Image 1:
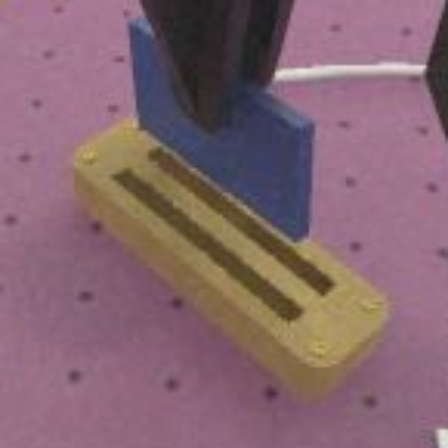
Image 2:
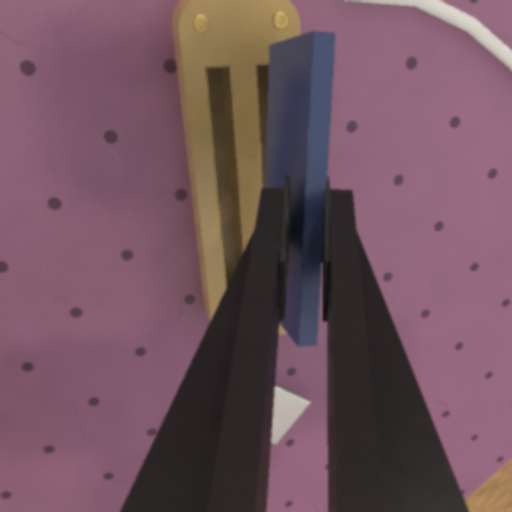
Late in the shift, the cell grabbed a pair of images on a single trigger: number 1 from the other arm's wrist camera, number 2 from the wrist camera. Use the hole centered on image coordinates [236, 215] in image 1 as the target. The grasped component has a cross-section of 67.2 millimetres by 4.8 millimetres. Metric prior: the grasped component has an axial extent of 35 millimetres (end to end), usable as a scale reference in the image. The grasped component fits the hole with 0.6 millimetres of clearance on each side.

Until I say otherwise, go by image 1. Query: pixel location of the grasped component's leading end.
x=216, y=176
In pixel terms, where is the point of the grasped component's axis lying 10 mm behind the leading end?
x=215, y=147
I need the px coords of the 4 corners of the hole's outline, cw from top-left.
x=145, y=155, x=160, y=145, x=337, y=283, x=323, y=295
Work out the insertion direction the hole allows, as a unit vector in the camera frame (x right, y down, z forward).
[-0.01, 0.65, 0.76]
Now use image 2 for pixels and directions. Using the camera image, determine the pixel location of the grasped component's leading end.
x=274, y=182
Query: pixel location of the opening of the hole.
x=273, y=191
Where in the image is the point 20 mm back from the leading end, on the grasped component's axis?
x=295, y=193
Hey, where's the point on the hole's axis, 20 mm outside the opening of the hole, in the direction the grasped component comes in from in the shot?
x=291, y=214
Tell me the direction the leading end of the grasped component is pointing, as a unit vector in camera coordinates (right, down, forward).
[-0.30, -0.35, 0.89]
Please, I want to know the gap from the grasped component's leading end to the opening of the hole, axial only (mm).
12.6
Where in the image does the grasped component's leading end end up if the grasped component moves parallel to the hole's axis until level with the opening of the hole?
x=263, y=169
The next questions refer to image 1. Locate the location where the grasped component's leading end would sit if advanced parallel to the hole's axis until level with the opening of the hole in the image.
x=212, y=206
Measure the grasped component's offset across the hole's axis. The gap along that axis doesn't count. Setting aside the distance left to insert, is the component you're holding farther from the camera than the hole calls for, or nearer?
Farther
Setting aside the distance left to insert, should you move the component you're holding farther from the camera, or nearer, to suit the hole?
Nearer
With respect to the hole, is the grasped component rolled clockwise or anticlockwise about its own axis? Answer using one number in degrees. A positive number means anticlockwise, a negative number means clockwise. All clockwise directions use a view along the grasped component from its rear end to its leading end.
-7
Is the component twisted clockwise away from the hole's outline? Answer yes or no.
Yes
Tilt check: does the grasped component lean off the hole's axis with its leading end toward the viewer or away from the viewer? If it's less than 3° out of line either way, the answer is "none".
Toward
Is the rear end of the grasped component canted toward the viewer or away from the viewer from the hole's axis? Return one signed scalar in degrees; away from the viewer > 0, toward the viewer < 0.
7
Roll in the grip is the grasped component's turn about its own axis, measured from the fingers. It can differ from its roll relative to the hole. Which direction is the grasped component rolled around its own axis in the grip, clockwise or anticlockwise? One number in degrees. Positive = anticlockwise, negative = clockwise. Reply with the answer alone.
-1
